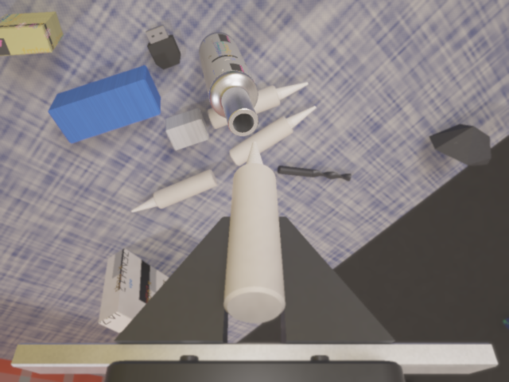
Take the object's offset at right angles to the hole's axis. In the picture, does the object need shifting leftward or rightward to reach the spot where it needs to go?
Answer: It needs shifting leftward.
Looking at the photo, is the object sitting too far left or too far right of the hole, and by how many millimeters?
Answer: Too far right, 1.7 mm
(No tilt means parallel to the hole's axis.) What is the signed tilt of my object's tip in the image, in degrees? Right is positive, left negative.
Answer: 11°
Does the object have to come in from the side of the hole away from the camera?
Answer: No
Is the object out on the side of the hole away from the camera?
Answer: No
